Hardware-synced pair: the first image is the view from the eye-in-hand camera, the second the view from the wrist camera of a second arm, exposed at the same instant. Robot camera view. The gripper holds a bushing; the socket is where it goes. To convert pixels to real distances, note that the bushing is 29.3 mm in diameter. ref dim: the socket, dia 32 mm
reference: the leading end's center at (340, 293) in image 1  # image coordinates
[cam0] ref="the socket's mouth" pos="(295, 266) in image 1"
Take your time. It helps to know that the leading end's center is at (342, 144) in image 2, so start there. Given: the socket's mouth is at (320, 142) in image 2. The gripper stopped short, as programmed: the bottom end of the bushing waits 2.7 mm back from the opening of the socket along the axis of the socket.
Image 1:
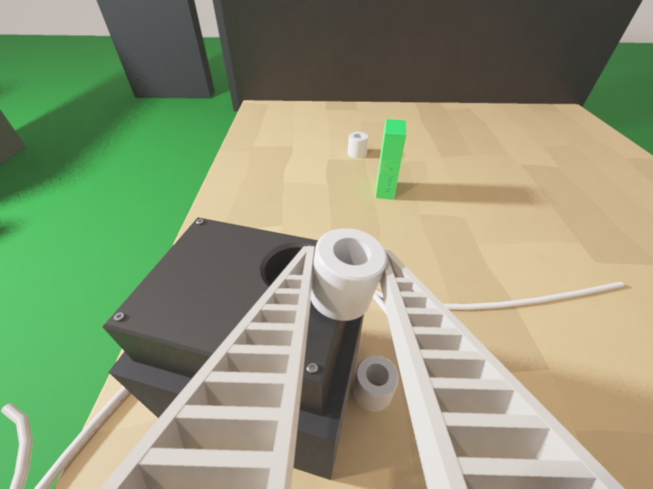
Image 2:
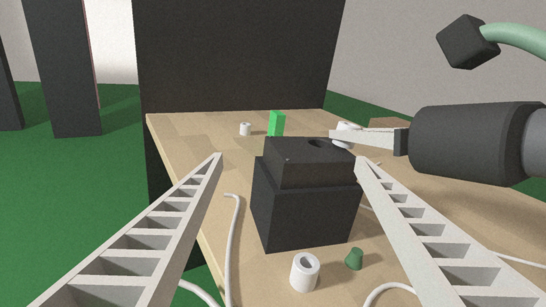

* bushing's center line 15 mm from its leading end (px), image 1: (346, 272)
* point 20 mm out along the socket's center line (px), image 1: (292, 238)
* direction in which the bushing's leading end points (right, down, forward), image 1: [-0.13, 0.71, 0.70]
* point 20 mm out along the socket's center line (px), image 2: (323, 128)
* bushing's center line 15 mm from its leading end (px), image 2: (346, 134)
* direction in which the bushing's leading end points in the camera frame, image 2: [-0.23, 0.91, 0.34]
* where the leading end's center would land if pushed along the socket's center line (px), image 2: (342, 146)
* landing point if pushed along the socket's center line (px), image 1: (340, 296)
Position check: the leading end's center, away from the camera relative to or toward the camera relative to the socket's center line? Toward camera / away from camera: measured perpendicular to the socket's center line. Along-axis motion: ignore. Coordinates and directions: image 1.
toward
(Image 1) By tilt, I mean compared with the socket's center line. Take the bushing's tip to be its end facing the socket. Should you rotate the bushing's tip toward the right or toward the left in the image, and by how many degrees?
Toward the right, 7°
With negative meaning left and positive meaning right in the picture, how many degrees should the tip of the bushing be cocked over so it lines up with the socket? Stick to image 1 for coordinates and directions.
7°
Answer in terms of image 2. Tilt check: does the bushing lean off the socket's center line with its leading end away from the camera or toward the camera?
toward
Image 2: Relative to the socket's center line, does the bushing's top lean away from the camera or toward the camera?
away
